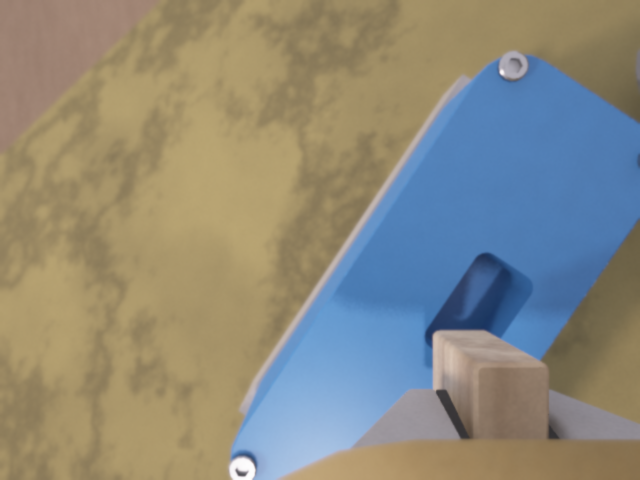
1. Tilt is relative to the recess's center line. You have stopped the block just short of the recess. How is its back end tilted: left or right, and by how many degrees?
Right, 3°
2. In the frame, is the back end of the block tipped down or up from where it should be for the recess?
up
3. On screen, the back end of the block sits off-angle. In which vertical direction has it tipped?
Up
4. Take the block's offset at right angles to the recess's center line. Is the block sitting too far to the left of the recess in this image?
Yes
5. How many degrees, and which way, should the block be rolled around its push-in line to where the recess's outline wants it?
33° clockwise.
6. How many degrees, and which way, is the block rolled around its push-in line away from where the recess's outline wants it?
33° counterclockwise.
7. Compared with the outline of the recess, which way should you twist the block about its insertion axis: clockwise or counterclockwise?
Twist it clockwise.
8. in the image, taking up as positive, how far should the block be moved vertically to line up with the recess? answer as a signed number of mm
+12 mm
